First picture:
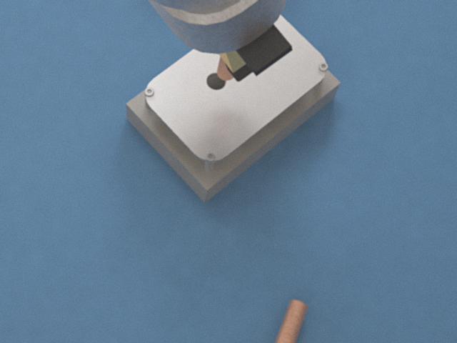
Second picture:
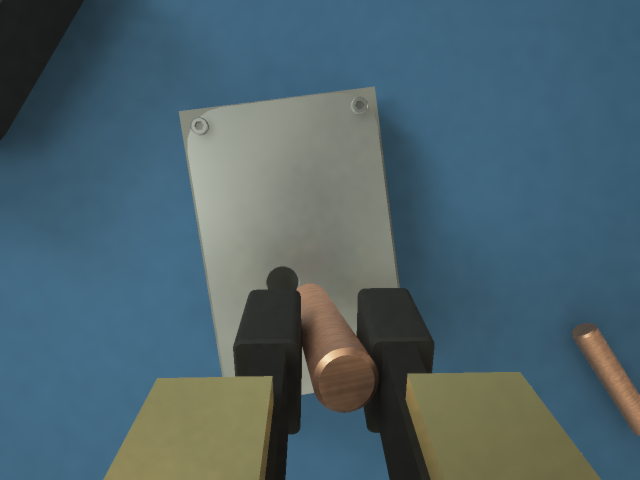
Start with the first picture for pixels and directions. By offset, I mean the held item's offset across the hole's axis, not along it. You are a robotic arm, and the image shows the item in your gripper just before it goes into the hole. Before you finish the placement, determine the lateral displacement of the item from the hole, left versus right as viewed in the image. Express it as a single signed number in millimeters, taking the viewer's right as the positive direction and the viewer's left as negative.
+4.9 mm
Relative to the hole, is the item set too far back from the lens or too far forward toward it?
Too far forward toward the lens, 7.0 mm.
